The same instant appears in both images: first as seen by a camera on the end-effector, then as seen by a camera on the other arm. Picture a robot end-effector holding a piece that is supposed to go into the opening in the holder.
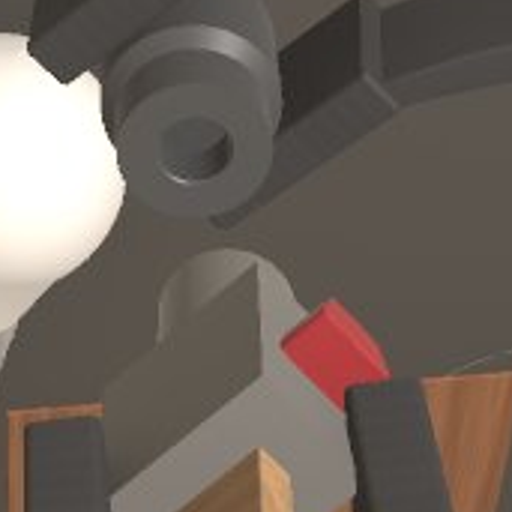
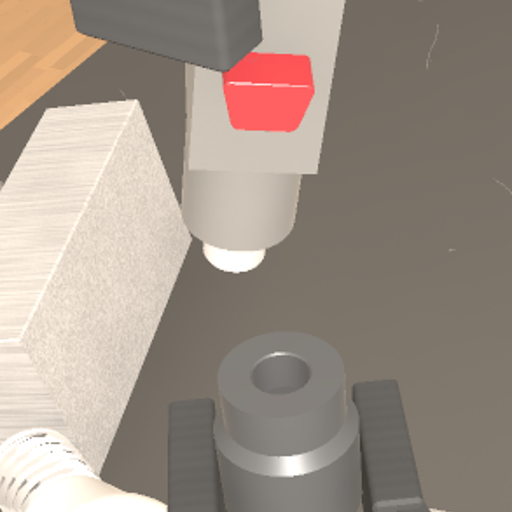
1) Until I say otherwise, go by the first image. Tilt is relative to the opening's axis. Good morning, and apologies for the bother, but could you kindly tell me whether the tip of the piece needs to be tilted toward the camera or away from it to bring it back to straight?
Toward

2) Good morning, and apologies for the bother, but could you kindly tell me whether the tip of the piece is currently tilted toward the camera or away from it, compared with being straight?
Away

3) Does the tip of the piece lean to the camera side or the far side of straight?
It leans to the far side, by 11°.

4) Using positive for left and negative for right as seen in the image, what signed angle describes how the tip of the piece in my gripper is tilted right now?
-2°

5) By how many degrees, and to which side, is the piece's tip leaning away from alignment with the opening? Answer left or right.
2 degrees, right

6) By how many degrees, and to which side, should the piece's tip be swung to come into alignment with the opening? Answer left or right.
2 degrees, left

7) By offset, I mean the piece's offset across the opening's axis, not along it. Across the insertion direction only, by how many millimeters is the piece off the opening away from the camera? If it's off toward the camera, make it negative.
+3 mm

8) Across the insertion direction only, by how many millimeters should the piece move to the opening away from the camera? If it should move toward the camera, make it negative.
-3 mm

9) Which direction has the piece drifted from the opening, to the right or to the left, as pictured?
It has drifted to the right.

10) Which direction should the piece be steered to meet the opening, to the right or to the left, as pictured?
It should be steered to the left.

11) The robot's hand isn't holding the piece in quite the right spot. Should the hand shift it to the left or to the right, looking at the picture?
It should shift it to the left.
